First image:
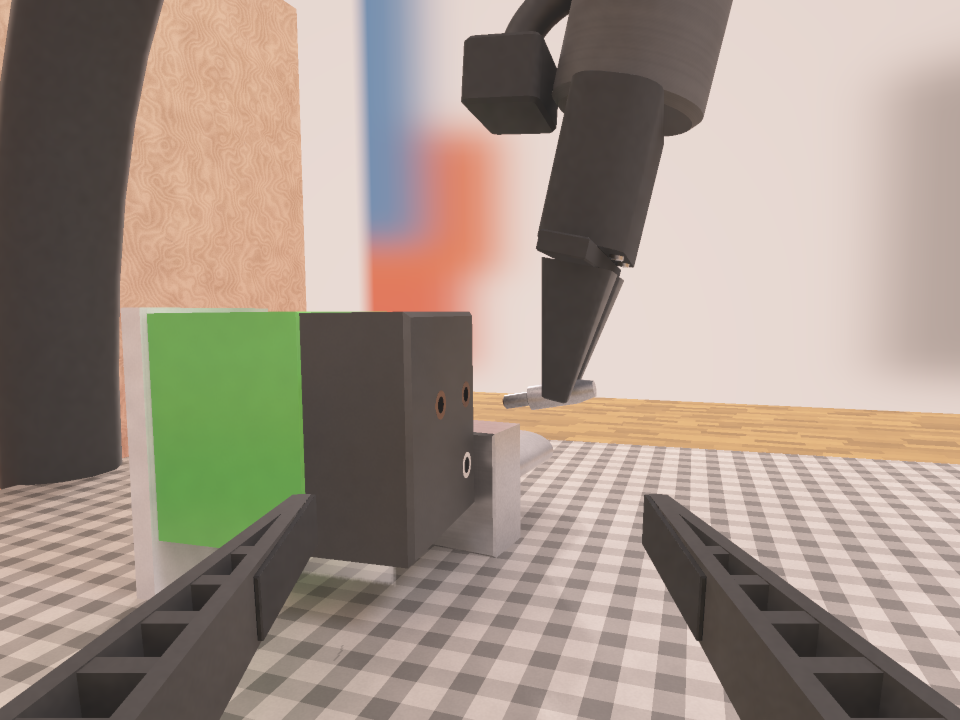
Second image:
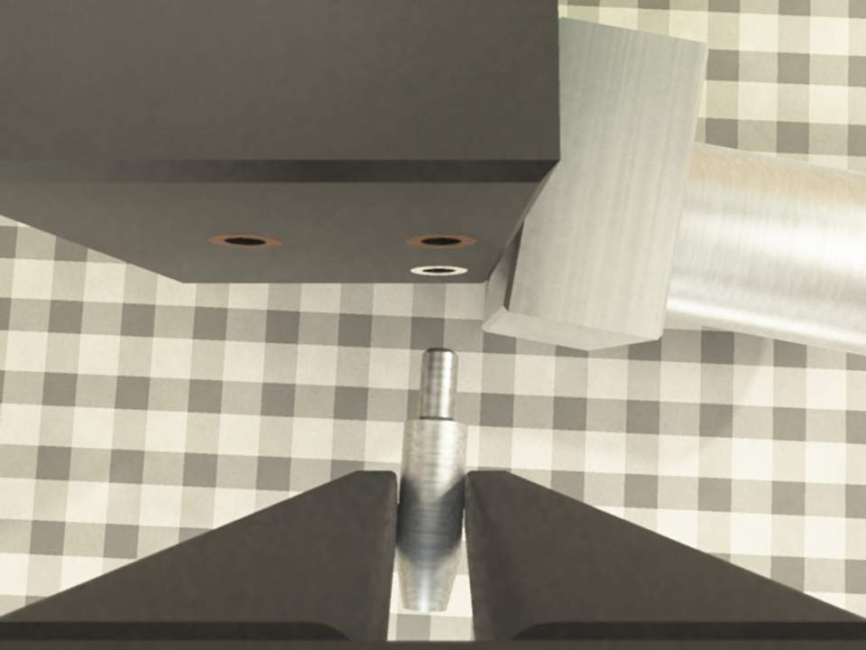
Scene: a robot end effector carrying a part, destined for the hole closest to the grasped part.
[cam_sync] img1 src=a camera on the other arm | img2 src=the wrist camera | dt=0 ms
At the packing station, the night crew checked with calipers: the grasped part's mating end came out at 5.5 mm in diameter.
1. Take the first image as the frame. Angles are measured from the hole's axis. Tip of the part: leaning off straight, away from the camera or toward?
Away

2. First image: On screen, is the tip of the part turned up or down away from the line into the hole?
down

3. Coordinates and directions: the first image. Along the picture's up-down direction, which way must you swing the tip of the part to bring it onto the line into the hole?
Upward

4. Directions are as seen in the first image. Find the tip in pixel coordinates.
(504, 402)

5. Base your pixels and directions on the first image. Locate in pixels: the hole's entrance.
(465, 394)

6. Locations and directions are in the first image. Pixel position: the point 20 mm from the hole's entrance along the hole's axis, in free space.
(514, 395)

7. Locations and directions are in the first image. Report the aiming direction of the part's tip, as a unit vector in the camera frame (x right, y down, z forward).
[-0.92, 0.17, 0.36]

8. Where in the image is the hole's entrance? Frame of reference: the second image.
(441, 241)

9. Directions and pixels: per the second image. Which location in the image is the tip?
(440, 350)

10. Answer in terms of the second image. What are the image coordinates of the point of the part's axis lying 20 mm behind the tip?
(432, 487)

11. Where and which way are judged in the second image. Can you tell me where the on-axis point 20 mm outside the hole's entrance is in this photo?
(441, 378)

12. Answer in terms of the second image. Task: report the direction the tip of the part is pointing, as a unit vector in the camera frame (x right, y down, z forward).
[0.06, -0.97, 0.25]

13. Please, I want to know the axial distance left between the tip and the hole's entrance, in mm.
15.9 mm

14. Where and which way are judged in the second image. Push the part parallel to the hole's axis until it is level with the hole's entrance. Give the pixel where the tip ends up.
(440, 244)

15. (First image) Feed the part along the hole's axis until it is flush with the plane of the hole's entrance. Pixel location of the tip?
(465, 401)

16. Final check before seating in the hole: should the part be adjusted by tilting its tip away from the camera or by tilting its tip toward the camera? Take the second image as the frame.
It should be adjusted by tilting its tip 11° toward the camera.
